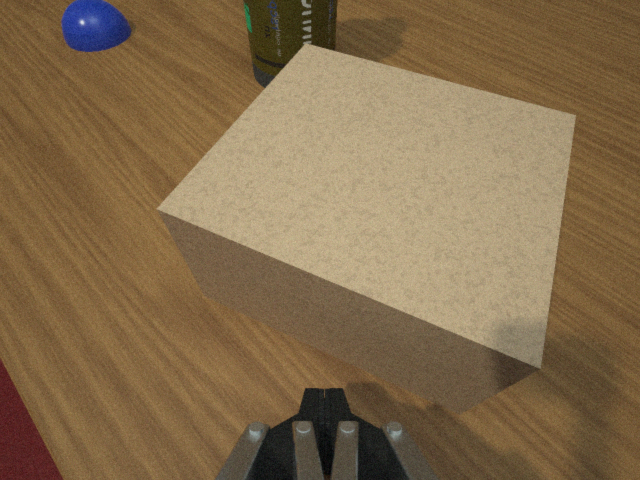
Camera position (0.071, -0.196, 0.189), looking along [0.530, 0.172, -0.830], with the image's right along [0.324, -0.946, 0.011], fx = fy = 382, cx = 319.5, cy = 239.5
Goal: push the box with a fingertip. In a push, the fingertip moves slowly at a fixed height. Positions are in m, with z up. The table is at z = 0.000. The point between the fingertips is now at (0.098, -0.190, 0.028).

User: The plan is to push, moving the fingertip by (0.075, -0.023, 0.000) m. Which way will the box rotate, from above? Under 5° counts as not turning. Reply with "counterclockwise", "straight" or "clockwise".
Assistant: counterclockwise

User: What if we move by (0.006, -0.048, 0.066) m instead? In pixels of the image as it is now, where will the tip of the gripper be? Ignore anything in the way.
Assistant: (530, 406)
